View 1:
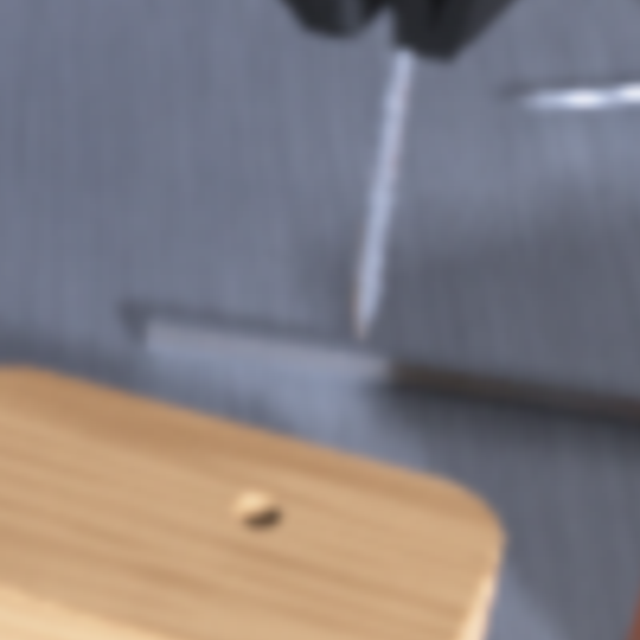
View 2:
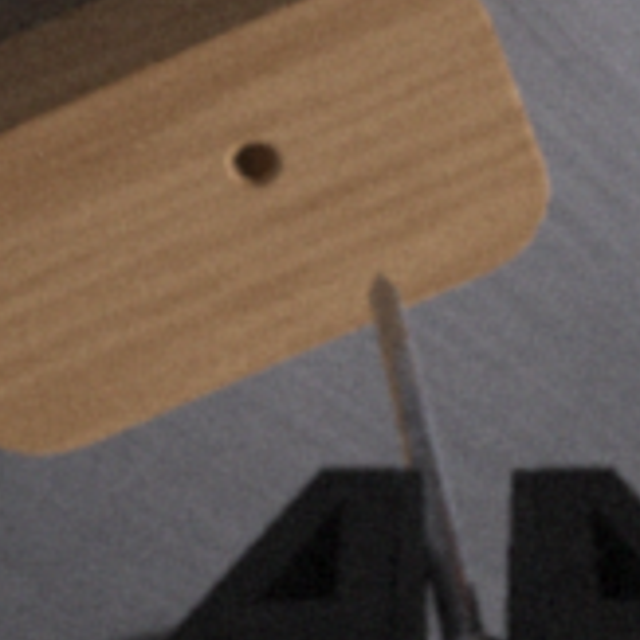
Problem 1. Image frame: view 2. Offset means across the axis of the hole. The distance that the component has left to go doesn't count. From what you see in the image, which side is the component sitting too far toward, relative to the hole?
The right
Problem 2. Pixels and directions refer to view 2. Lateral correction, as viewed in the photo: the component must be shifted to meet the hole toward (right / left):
Left
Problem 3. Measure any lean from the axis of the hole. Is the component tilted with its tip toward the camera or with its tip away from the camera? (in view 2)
It's tilted 4.4° with its tip away from the camera.
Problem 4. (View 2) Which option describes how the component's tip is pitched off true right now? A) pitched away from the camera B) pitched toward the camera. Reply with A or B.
A
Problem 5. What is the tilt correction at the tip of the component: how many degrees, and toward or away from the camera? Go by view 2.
4.4° toward the camera
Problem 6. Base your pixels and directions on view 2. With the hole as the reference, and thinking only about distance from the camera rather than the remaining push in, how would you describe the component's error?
Closer to the camera than the target
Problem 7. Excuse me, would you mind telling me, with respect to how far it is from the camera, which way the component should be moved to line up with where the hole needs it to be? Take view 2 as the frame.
Farther from the camera
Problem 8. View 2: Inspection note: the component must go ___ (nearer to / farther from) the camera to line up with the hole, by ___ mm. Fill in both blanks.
Farther from, 2 mm
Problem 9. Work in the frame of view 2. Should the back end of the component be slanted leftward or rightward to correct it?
It should be slanted rightward.
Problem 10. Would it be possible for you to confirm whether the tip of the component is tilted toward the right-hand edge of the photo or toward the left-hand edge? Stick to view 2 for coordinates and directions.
It is tilted toward the right-hand edge.
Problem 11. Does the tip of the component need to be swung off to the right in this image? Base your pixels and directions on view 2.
No.
